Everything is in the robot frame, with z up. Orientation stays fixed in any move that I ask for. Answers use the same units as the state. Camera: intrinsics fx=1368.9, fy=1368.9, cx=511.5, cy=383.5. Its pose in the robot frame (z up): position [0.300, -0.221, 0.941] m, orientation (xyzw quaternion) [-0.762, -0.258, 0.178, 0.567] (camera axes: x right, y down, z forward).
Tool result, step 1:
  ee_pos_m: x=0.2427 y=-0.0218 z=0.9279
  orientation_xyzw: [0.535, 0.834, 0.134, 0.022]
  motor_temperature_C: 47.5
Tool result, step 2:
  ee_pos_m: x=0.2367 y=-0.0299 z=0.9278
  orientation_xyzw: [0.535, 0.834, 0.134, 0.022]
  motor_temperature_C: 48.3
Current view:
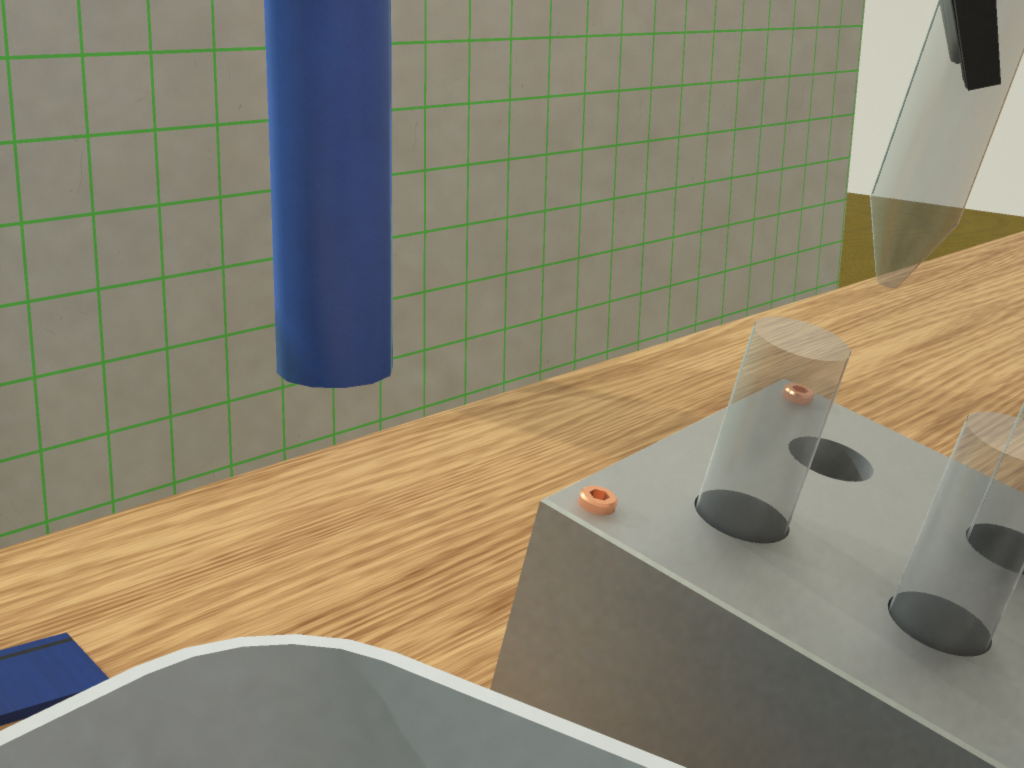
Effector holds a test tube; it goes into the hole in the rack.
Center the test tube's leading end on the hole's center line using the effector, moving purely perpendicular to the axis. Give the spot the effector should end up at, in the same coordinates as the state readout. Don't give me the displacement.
x=0.2376 y=-0.0296 z=0.9276
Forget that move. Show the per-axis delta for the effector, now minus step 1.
x=-0.0060 y=-0.0081 z=-0.0001
